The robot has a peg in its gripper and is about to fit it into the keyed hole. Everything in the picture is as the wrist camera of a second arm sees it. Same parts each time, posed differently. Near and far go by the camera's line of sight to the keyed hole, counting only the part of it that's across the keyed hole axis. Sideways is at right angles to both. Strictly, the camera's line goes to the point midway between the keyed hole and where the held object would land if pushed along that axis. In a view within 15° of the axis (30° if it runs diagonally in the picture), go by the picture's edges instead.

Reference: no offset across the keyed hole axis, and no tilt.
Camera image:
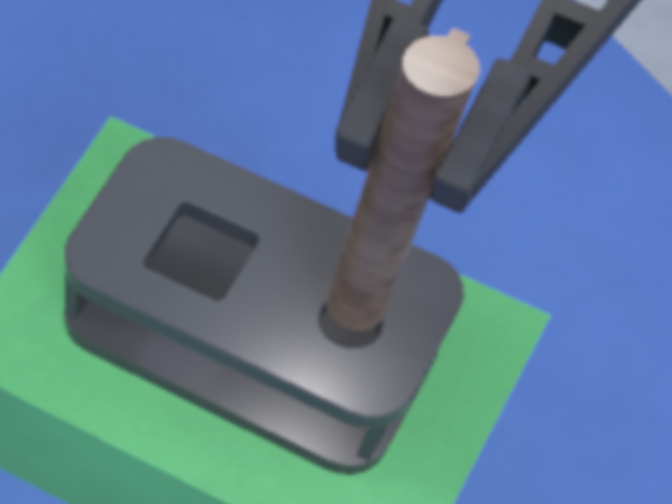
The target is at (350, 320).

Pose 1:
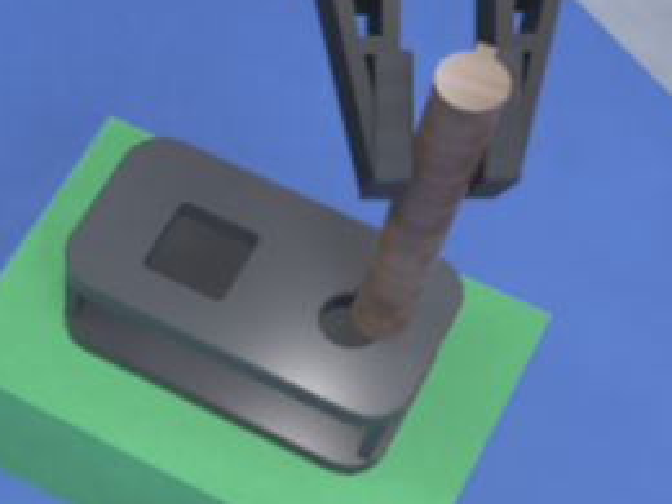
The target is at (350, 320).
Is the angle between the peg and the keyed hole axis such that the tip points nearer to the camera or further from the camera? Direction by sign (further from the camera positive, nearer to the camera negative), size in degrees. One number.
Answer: 0

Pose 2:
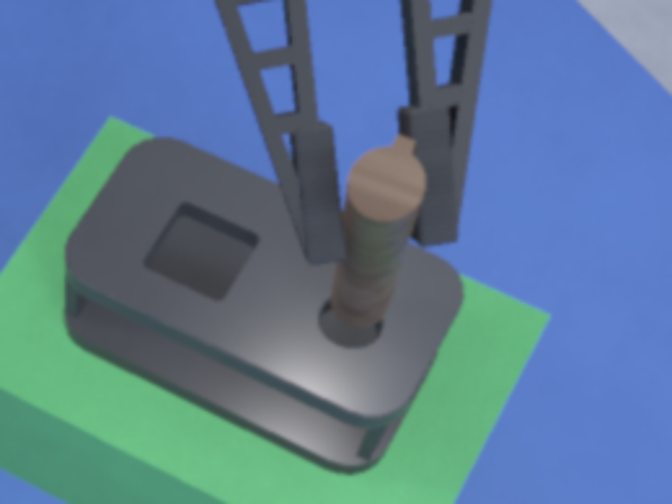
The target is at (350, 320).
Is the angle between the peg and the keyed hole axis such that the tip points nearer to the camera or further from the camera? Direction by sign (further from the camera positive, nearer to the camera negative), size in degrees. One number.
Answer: 20
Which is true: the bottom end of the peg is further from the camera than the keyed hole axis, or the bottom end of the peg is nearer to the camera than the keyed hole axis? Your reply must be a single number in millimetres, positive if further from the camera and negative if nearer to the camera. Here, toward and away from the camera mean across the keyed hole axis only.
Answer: 2.2

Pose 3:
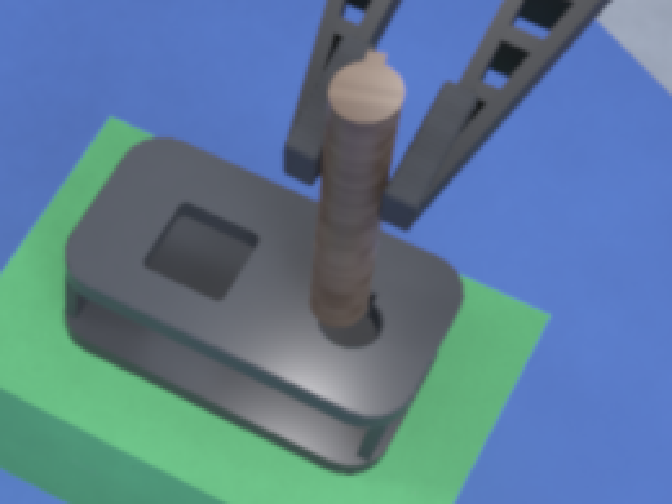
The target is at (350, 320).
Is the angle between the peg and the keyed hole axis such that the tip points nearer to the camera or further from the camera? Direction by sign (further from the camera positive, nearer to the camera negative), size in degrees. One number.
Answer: 6
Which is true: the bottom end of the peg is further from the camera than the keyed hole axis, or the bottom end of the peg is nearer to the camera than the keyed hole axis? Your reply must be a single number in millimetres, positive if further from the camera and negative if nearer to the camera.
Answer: 2.7

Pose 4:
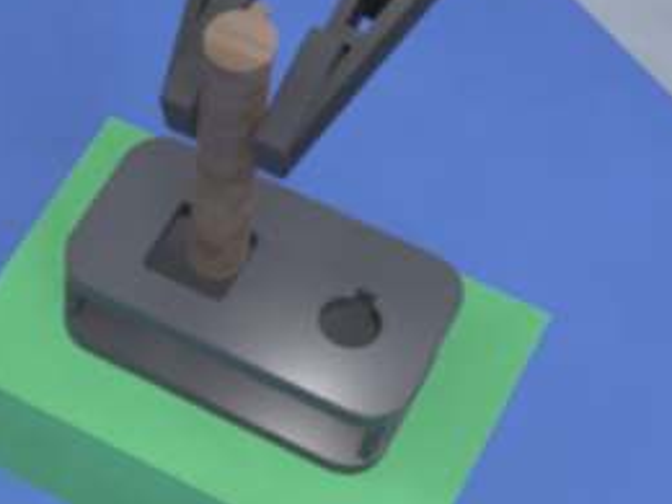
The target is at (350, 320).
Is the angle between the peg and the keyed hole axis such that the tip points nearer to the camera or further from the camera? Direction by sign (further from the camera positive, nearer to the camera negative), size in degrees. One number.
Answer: 6
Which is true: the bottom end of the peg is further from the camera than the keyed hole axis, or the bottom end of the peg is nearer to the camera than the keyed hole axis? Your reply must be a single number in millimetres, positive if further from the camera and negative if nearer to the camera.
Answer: 6.6

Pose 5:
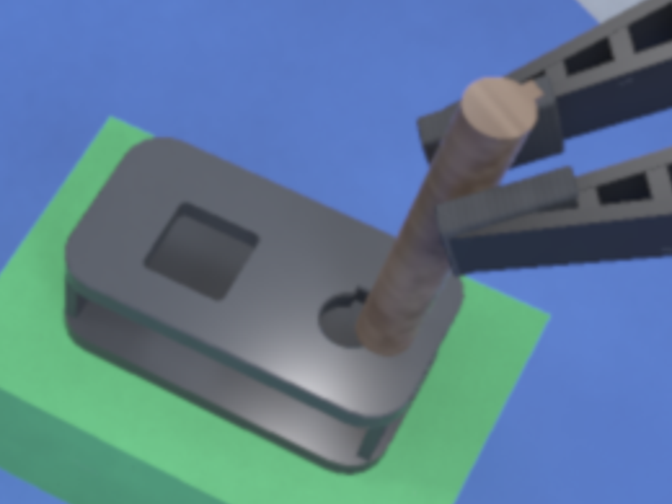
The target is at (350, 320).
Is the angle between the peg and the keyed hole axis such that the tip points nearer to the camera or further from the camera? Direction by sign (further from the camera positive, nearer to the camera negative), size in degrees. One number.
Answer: 0
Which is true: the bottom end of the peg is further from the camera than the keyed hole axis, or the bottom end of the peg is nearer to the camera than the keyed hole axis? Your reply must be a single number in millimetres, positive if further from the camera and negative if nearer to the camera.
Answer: -1.3

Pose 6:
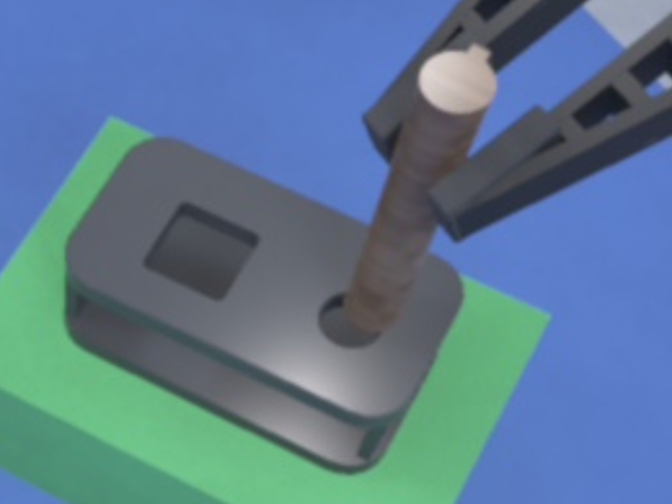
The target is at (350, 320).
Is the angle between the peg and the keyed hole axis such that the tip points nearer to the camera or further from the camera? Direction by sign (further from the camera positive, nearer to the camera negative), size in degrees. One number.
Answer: 2
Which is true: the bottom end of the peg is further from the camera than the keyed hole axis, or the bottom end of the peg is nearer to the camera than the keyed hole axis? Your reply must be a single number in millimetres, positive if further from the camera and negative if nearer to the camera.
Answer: 2.1

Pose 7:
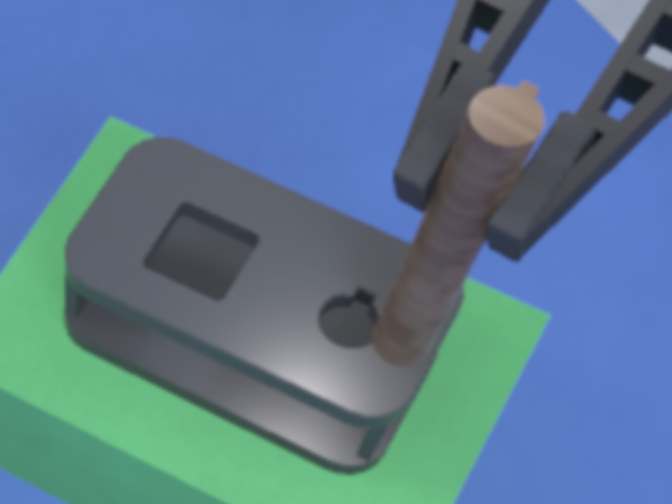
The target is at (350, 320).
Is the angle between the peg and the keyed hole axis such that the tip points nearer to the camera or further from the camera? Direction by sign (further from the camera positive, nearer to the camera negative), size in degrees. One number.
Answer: 0
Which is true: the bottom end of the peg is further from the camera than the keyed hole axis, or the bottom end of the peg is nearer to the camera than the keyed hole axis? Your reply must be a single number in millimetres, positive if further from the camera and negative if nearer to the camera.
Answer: -1.6
